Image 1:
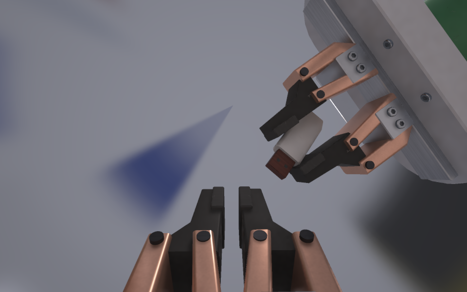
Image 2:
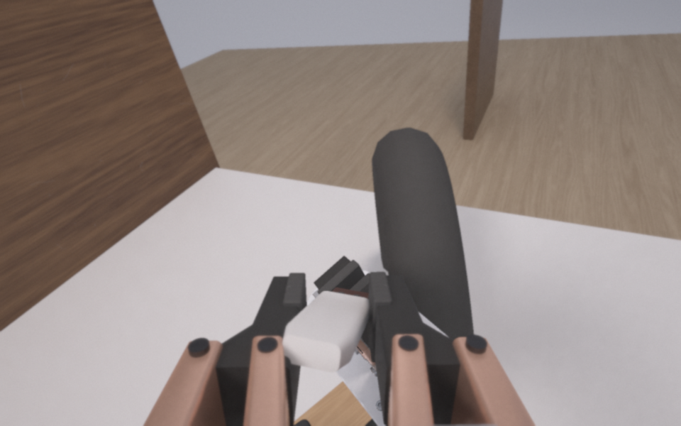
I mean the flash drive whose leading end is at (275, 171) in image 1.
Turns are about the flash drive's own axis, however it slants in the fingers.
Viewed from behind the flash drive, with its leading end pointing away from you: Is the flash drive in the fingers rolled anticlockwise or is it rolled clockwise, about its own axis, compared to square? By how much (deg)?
7.4° clockwise

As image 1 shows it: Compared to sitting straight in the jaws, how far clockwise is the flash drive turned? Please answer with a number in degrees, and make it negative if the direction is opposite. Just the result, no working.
-7.4

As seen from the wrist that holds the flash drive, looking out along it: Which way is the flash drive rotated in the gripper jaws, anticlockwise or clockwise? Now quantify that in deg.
7.4° clockwise
